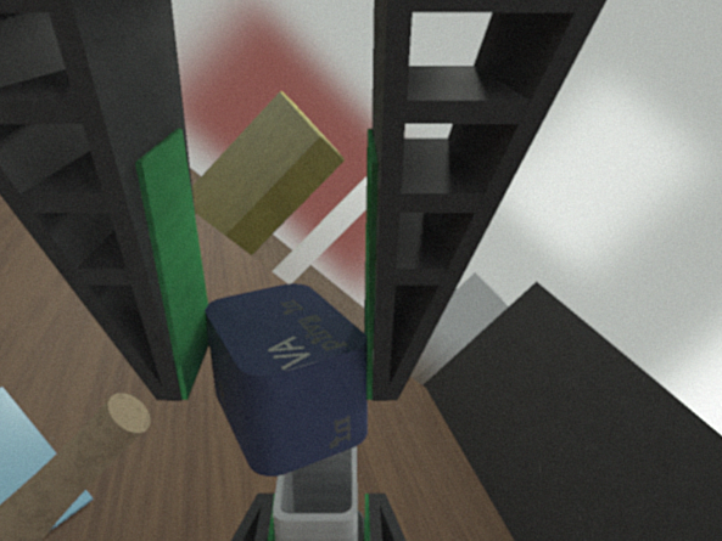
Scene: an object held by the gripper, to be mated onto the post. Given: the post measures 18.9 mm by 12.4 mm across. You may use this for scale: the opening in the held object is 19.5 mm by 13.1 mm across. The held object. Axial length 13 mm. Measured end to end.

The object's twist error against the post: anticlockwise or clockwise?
The twist error is anticlockwise.
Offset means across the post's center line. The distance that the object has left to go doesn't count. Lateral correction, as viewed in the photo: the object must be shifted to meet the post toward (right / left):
Right
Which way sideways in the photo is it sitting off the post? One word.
left
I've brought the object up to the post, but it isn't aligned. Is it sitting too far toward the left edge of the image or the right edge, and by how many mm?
The left edge, 4 mm
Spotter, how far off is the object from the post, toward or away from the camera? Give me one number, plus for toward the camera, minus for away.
+6 mm
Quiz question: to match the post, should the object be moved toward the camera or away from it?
Away from it
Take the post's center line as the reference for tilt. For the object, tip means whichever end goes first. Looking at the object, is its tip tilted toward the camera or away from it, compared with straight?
toward
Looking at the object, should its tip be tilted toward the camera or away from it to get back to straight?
away
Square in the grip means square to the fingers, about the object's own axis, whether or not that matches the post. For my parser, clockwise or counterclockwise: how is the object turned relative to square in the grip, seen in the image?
counterclockwise
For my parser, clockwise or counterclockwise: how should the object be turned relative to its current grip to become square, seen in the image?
clockwise
